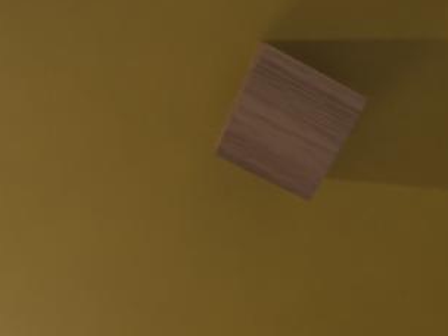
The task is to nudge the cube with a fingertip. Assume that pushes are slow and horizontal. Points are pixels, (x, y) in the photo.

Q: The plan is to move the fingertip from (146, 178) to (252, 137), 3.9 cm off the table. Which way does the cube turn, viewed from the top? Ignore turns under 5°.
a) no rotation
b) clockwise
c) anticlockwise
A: a
